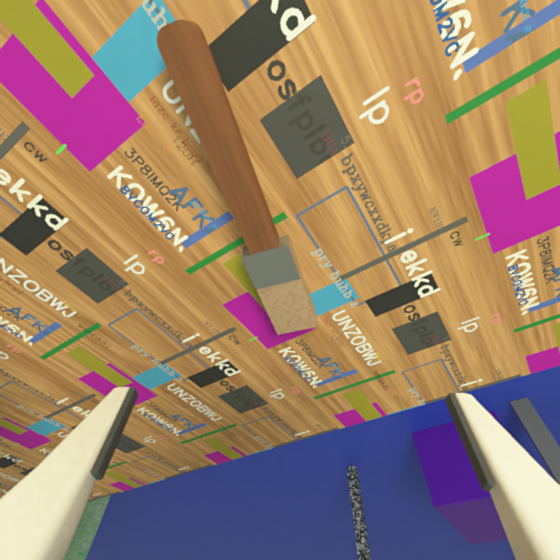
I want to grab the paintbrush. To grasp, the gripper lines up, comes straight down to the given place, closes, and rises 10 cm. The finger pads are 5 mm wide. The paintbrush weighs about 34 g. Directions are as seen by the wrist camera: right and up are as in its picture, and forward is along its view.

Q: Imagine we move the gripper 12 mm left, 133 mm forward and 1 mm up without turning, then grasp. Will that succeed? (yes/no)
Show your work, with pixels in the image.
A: Open fingertips: (199, 328) and (336, 329)
Their height above the table: 7 mm
Way in: clear.
The fingers overlap it by 5 mm from their tips.
They only catch its edge, so the first finger pushes it aside.
Answer: no

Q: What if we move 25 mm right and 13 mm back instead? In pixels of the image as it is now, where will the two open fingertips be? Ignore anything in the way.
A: (201, 405) and (557, 413)

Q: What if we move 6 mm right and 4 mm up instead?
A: (154, 376) and (463, 382)

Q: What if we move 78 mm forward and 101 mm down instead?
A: (197, 518) and (375, 523)

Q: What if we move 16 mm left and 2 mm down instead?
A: (88, 396) and (395, 402)
